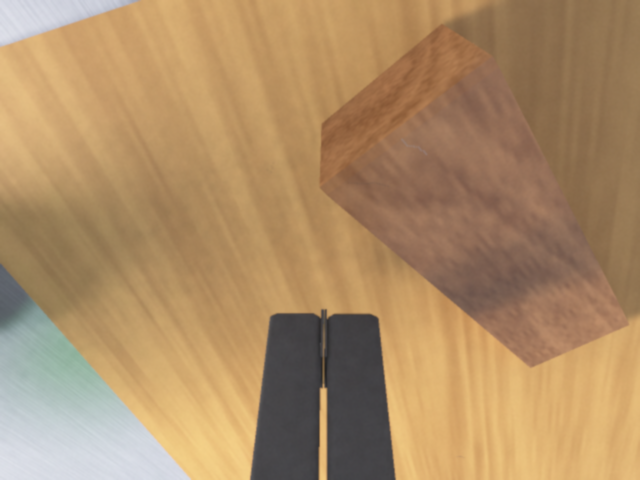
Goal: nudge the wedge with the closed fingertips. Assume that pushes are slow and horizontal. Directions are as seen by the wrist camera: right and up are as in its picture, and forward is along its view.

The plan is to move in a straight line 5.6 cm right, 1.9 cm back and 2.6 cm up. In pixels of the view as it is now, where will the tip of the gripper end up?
(561, 234)

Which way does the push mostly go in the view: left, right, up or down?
right

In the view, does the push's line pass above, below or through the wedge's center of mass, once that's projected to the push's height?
Below it

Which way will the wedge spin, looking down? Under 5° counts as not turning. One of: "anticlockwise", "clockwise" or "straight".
anticlockwise

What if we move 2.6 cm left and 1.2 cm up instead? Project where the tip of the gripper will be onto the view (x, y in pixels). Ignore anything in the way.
(231, 283)
